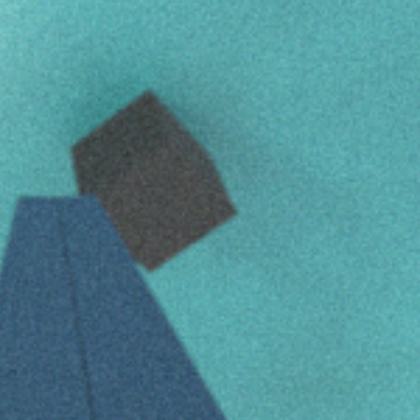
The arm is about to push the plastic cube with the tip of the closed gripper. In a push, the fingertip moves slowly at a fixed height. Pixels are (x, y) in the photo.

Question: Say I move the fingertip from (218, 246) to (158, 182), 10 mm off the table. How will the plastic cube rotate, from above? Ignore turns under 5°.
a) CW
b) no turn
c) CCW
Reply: b
